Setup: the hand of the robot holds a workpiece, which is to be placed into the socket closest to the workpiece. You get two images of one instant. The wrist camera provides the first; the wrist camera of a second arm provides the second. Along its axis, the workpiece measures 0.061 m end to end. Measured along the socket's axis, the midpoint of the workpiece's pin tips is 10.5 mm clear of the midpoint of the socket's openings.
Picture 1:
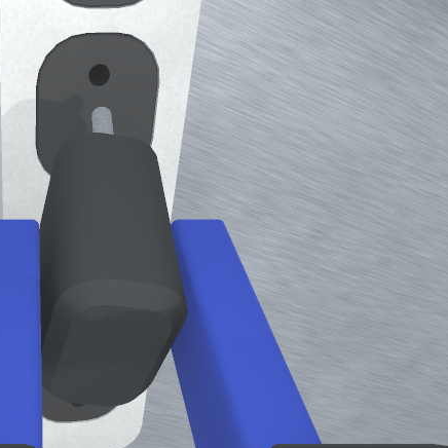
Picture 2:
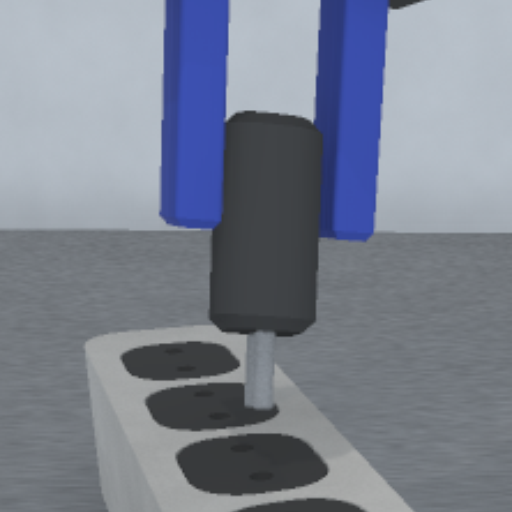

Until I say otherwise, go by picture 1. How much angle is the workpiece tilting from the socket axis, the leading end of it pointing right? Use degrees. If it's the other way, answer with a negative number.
9
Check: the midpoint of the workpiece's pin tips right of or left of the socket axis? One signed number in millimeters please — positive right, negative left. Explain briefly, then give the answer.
Leading end at (91, 148), socket at (96, 114)
Gap along the axis ≈ 10.5 mm
Pushed straight in, it lands at (82, 134)
Its miss has a component of 13.1 px left
Scale that way ≈ 3.88 px/mm
Offset = 13.1 / 3.88 = 3.4 mm
Answer: -3.4
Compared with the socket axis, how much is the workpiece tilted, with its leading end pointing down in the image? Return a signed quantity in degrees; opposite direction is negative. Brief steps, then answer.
Leading end at (91, 148)
50 mm back along its center line: (103, 308)
If it were straight, that would be at (158, 248)
The difference has a component of 64.4 px down in the image
At about 4.86 px/mm, that's 64.4 / 4.86 = 13.3 mm
Its rear end leans asin(13.3 / 50) = 15° that way, so its leading end points up in the image
Answer: -15
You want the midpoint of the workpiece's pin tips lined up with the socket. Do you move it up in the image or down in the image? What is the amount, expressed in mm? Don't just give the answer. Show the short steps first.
Leading end at (91, 148), socket at (96, 114)
Gap along the axis ≈ 10.5 mm
Pushed straight in, it lands at (82, 134)
Its miss has a component of 19.7 px down in the image
Scale that way ≈ 3.9 px/mm
Offset = 19.7 / 3.9 = 5.1 mm
Answer: 5.1 mm up
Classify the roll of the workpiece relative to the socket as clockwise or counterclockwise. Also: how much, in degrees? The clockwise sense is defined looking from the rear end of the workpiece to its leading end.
8 degrees clockwise
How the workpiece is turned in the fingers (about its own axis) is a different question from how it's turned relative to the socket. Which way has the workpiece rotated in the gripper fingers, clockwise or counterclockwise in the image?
Clockwise
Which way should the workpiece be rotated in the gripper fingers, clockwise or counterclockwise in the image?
Counterclockwise
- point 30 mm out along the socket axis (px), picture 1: (129, 155)
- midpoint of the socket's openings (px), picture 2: (251, 461)
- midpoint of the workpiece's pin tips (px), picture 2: (258, 408)
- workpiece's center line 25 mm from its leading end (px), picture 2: (262, 295)
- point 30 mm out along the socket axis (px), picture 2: (242, 329)
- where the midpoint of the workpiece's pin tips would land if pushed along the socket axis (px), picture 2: (260, 452)
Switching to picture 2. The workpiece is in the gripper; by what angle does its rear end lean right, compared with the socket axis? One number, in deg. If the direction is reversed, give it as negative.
6
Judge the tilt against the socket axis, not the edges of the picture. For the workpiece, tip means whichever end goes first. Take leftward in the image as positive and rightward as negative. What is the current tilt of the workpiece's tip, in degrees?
6°
